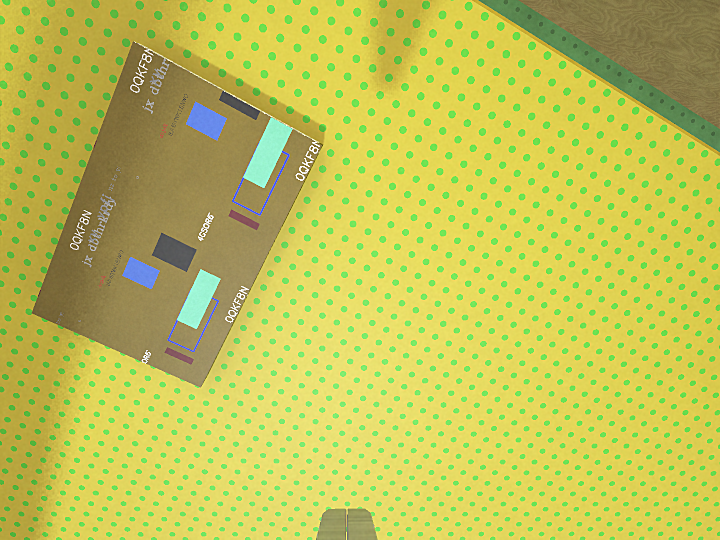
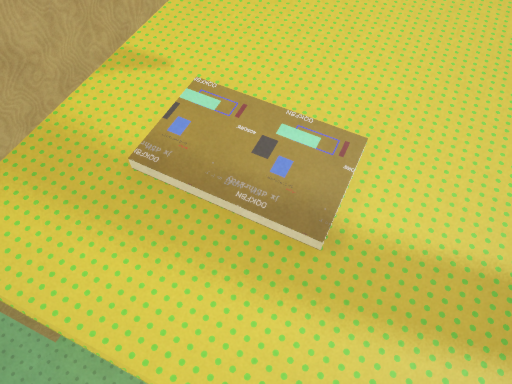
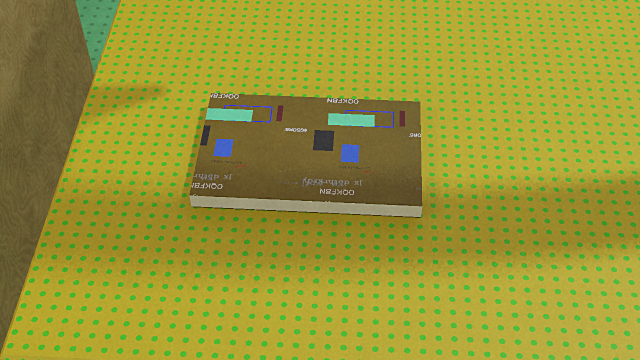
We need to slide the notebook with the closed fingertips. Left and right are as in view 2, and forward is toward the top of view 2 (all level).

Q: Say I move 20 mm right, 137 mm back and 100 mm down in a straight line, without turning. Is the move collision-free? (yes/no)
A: yes
